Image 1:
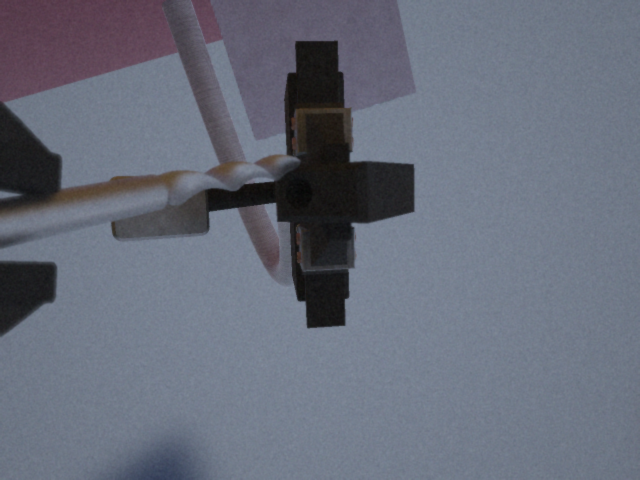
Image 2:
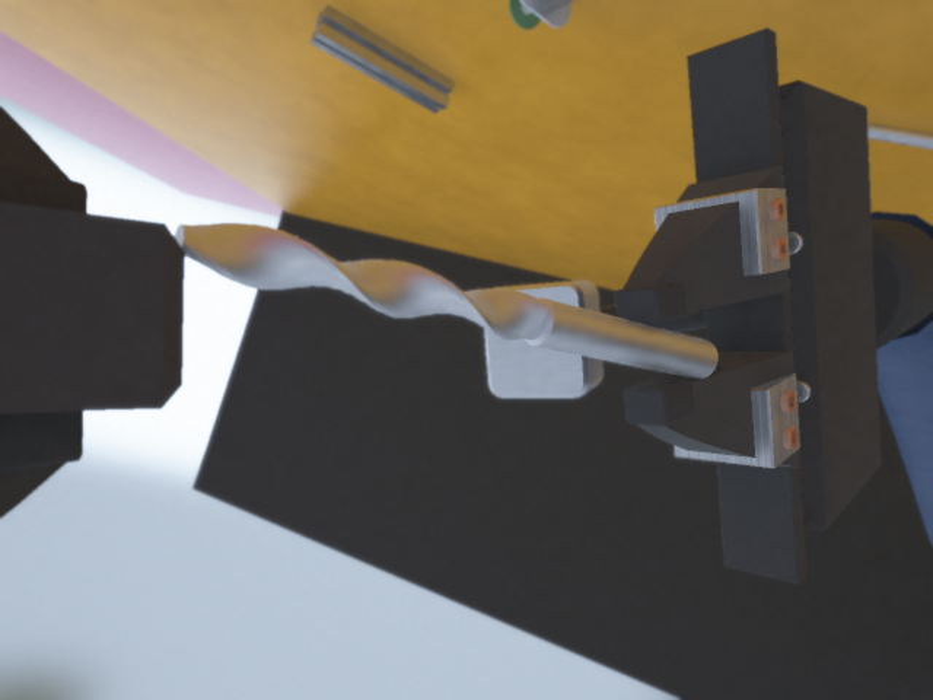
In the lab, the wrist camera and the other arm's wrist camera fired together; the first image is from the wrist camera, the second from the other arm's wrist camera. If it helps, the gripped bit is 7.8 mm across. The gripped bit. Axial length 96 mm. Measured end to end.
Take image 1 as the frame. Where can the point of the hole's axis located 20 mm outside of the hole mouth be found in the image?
(261, 195)
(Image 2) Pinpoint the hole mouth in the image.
(169, 319)
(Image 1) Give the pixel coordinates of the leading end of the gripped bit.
(290, 164)
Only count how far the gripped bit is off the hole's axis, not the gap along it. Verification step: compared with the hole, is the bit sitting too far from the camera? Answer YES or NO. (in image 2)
NO
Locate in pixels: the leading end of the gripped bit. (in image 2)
(178, 238)
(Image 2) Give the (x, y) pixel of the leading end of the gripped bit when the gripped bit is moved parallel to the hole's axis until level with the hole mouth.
(174, 238)
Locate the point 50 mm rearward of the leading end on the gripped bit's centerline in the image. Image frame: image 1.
(168, 189)
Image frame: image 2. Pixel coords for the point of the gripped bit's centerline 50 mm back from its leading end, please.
(520, 317)
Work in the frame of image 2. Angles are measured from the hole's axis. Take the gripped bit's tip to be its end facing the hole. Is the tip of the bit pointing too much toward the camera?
No
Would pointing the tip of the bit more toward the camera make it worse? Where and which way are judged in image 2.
No
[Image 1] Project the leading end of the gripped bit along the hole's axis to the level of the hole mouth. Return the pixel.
(291, 164)
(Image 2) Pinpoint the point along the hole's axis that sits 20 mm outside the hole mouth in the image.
(330, 327)
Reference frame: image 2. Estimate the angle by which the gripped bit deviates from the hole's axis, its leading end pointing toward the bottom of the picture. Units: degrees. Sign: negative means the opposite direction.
-7
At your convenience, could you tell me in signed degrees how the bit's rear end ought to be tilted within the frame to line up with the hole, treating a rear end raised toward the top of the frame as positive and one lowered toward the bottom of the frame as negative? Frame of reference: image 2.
+7°
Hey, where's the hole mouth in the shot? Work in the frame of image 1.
(298, 193)
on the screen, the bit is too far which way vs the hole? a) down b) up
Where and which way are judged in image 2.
b
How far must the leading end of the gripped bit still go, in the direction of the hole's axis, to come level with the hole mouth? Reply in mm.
0.5 mm
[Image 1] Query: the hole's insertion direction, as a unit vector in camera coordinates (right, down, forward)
[0.49, -0.14, 0.86]
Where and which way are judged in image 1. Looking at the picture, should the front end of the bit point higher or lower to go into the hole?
lower
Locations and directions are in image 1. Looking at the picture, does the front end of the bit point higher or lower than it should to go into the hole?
higher
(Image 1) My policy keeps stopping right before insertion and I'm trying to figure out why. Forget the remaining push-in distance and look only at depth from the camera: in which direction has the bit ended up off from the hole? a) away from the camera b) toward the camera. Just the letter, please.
a
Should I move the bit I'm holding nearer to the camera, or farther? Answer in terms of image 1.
I should move it nearer.
